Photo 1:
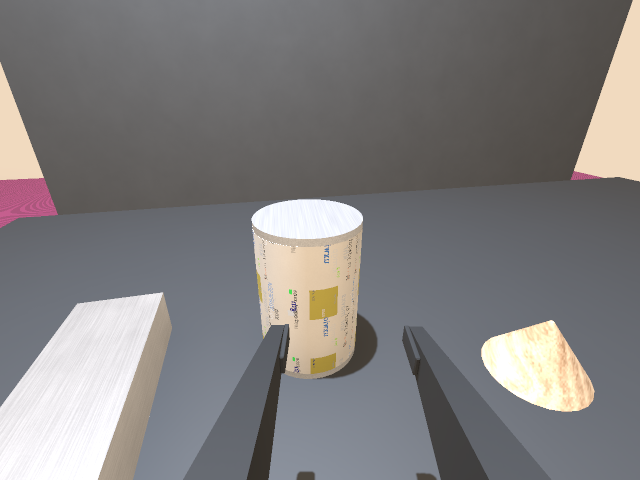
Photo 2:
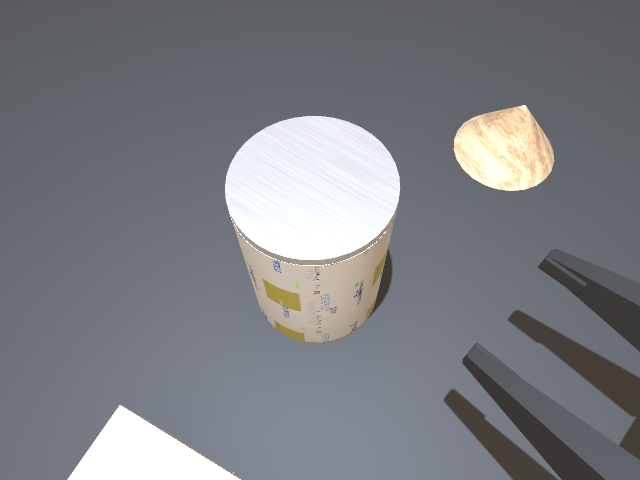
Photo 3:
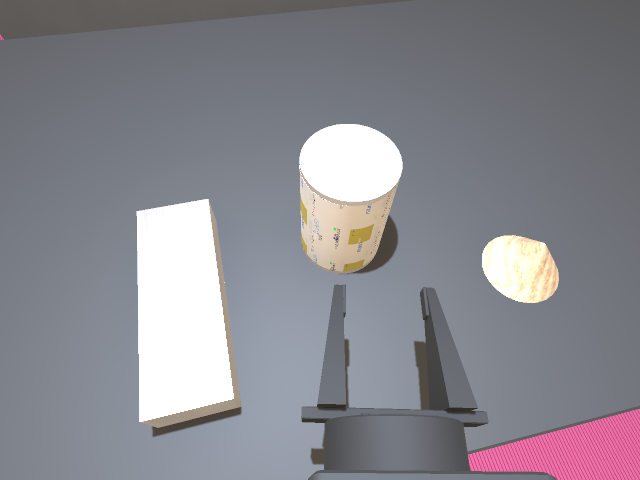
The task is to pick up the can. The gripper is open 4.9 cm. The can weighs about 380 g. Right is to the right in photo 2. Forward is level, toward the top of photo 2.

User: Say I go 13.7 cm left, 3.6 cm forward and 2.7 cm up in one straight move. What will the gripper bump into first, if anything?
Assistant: The can
